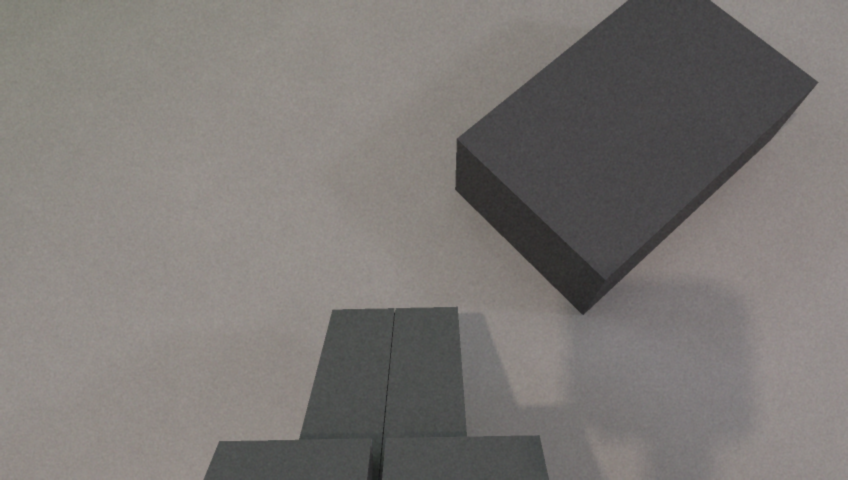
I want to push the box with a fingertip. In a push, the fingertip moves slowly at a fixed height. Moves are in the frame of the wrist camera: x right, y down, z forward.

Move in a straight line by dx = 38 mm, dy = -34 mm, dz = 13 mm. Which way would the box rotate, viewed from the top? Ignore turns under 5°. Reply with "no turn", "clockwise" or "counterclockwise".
no turn

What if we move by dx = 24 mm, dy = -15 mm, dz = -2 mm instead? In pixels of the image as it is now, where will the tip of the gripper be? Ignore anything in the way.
(502, 285)
